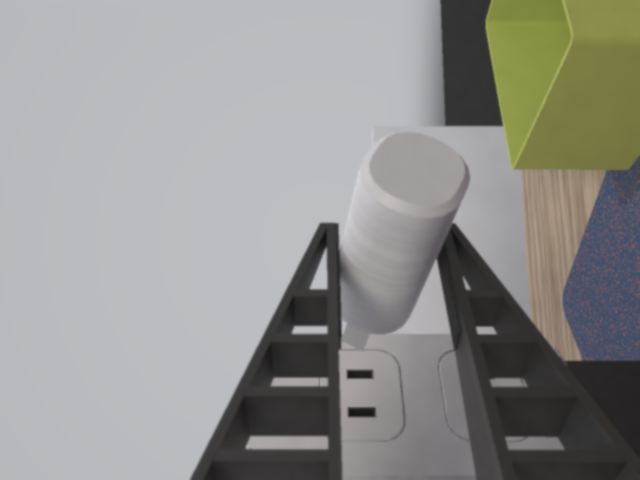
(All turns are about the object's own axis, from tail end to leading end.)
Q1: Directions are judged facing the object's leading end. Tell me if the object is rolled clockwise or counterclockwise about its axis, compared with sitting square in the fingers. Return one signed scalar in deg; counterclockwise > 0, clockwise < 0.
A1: 27
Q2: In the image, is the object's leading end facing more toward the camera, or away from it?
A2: away
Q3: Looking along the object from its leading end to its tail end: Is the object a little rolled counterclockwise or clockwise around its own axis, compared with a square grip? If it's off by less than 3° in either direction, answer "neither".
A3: counterclockwise
